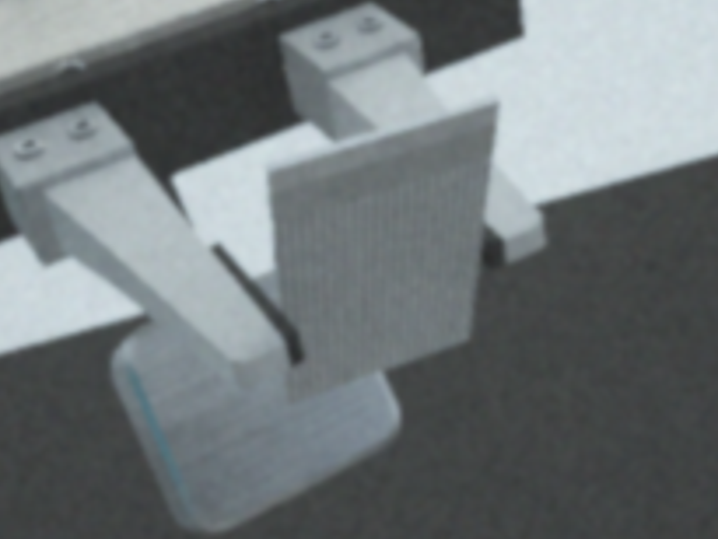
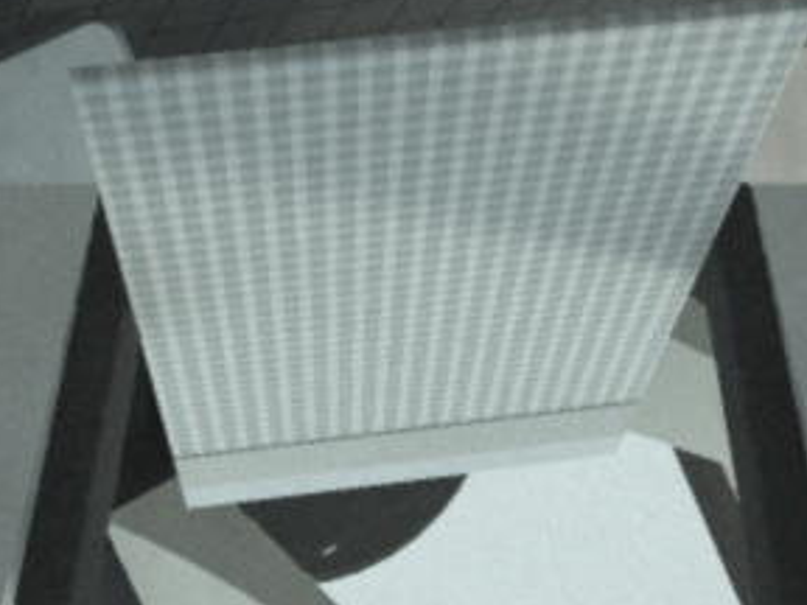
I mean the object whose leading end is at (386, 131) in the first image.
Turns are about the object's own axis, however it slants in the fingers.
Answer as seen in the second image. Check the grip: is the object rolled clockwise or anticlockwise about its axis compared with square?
anticlockwise
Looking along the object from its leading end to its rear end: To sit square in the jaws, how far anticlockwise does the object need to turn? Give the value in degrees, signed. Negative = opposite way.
+8
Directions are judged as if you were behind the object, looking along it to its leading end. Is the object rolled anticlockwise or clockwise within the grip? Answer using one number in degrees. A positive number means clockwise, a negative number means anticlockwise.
-8
